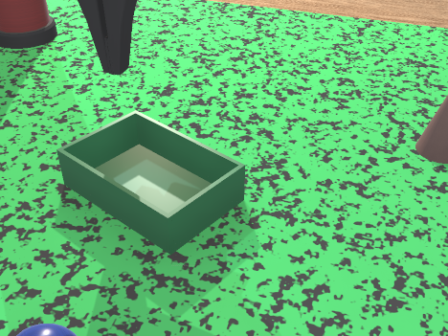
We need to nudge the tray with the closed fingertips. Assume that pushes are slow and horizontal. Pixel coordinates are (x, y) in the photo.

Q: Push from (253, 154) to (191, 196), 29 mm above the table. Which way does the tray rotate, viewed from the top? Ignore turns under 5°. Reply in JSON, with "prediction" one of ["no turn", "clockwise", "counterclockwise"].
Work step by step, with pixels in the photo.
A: In the photo, it goes mostly left.
The center of mass is at (152, 180). Projected to the push's height, it's at (150, 167).
The push's line passes below the center of mass.
Pushing left, below the center of mass, turns it clockwise.
Answer: {"prediction": "clockwise"}
